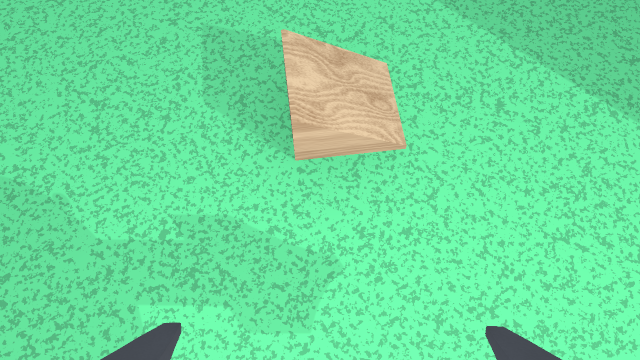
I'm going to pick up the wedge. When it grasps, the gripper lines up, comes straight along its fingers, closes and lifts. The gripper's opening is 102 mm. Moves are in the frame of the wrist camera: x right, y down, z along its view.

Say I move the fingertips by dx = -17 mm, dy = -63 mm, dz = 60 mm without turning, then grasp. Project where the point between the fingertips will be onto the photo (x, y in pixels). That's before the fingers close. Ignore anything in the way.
(294, 152)

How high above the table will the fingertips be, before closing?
12 mm

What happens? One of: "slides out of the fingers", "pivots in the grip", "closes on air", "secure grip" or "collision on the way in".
closes on air

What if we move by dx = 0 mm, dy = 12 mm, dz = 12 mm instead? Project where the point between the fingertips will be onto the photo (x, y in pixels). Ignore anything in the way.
(332, 350)

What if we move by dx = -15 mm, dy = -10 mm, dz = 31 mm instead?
(294, 278)

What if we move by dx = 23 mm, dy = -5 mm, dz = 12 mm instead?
(394, 304)
